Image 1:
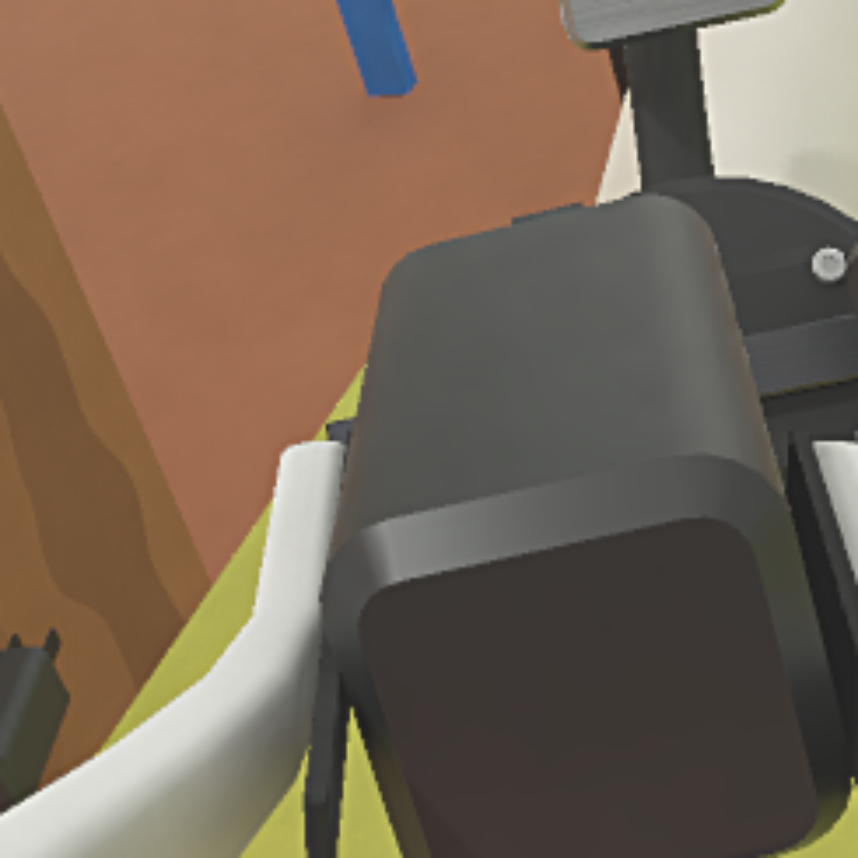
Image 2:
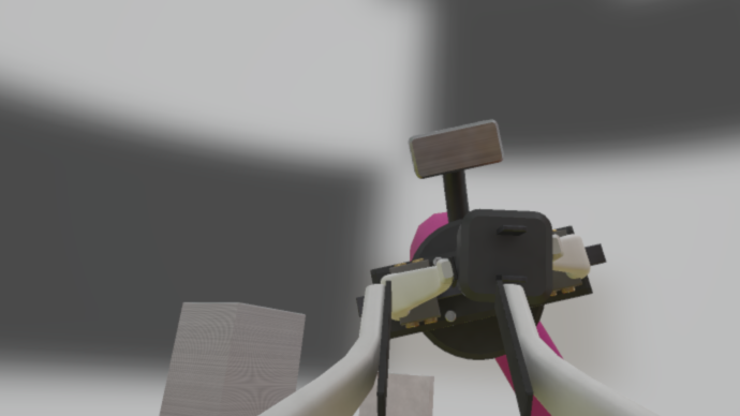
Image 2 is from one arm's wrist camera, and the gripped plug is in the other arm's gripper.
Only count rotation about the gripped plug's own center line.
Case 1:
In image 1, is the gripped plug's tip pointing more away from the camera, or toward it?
away
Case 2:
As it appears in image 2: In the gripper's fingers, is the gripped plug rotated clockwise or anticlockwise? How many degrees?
clockwise, 15 deg
